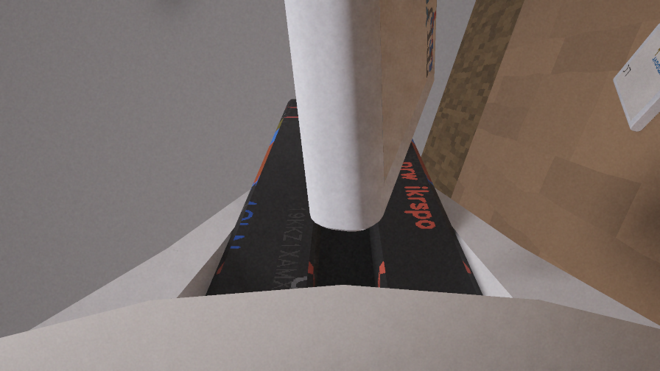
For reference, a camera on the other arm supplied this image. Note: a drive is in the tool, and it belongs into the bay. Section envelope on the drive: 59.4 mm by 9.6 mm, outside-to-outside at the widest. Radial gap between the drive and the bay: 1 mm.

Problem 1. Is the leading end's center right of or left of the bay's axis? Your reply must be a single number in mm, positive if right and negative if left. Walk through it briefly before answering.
Leading end at (387,133), bay at (345,223)
Gap along the axis ≈ 21.5 mm
Pushed straight in, it lands at (383,241)
Its miss has a component of 38.5 px right
Scale that way ≈ 5.04 px/mm
Offset = 38.5 / 5.04 = 7.6 mm
Final answer: 7.6

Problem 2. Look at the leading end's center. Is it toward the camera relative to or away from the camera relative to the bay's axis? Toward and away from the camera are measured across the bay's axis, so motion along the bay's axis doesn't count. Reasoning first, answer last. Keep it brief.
Leading end at (387,133), bay at (345,223)
Gap along the axis ≈ 21.5 mm
Pushed straight in, it lands at (383,241)
Its miss has a component of 17.7 px toward the camera
Scale that way ≈ 2.42 px/mm
Offset = 17.7 / 2.42 = 7.3 mm
Final answer: toward

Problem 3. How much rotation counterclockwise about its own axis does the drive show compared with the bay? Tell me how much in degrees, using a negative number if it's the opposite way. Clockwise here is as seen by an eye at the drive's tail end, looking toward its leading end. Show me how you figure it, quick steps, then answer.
Across its leading end, its midline runs from (364,132) to (410,135)
Matched to the bay, that would run from (364,135) to (410,132)
So it's rolled about 17° clockwise
Final answer: -17

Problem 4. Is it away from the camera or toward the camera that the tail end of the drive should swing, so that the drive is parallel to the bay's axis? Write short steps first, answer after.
If it were straight, the drive would be seen about 73° from end-on
It's seen about 65° from end-on
Its tail end leans 73 - 65 = 8° toward the camera, so its leading end points away from the camera
Final answer: away
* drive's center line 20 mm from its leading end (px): (384,14)
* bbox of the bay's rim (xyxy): [310, 169, 383, 319]
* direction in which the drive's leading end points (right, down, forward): [0.08, 0.86, 0.51]
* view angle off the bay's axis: 62 degrees
